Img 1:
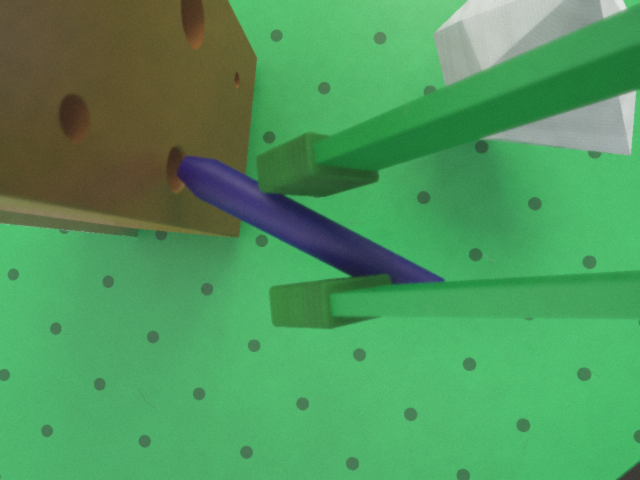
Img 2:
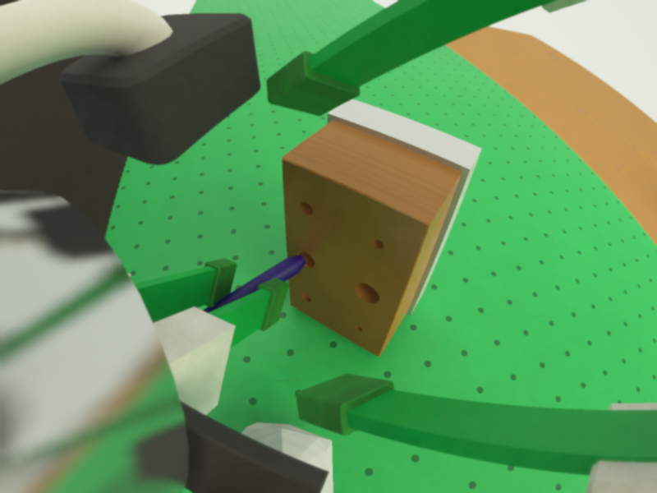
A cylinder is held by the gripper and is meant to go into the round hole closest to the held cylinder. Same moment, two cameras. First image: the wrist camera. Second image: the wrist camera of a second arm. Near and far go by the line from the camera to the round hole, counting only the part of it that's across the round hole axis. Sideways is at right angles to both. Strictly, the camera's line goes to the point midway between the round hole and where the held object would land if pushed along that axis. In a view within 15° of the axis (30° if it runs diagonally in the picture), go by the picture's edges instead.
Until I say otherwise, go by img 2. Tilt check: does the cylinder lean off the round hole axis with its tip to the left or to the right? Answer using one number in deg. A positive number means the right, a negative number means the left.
+15.2
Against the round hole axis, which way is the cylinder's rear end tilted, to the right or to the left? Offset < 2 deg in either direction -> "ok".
left
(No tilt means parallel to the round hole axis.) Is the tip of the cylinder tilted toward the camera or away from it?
toward
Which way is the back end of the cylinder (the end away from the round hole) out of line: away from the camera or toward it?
Away from the camera
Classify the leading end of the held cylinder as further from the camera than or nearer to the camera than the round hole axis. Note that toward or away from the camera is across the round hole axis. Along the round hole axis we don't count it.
nearer
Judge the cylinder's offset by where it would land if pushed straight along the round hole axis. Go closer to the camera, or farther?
Farther.
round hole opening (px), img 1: [177, 169]
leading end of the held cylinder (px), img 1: [183, 166]
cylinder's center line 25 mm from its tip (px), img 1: [285, 219]
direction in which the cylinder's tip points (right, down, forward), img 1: [-0.89, -0.46, -0.08]
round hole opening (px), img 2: [306, 259]
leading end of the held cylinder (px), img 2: [303, 259]
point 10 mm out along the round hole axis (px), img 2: [294, 272]
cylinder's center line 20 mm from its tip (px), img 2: [268, 280]
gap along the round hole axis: 2.8 mm
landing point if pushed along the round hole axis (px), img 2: [306, 255]
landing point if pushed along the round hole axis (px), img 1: [170, 165]
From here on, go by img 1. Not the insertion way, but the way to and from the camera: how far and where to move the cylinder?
3.5 mm farther from the camera
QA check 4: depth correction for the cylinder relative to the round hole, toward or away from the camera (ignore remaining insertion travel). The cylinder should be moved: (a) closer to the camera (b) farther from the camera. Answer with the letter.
b
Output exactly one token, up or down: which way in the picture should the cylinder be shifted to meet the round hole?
down
